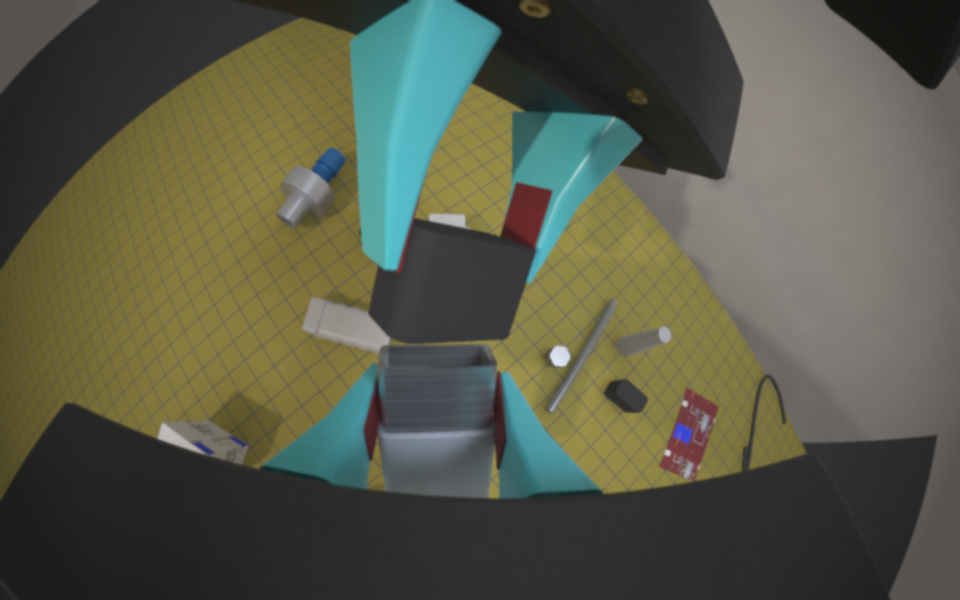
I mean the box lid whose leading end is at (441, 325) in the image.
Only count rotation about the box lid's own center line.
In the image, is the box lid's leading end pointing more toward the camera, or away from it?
Away
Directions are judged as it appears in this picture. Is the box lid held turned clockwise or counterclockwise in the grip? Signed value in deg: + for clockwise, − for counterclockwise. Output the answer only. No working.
0
